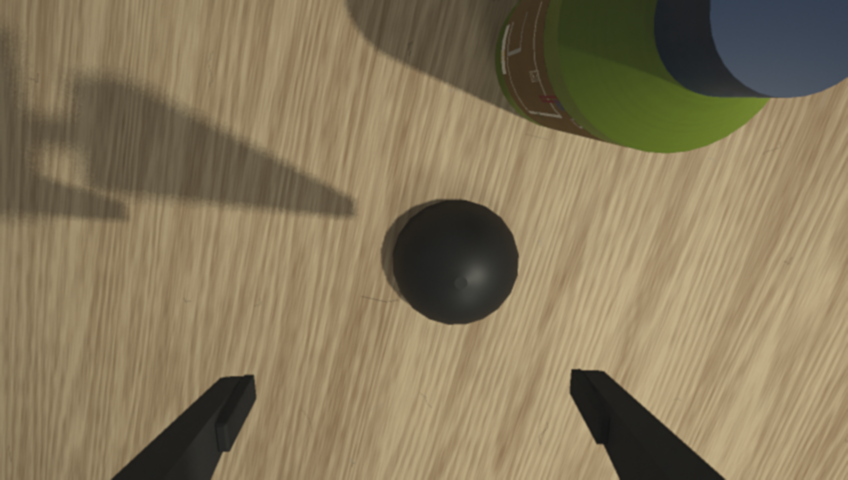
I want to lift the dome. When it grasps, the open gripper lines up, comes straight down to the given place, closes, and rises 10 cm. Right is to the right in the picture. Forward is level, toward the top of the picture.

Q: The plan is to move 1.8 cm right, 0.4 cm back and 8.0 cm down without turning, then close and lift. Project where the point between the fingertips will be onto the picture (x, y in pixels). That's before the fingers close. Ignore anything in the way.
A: (459, 279)

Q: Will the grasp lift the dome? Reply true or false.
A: false
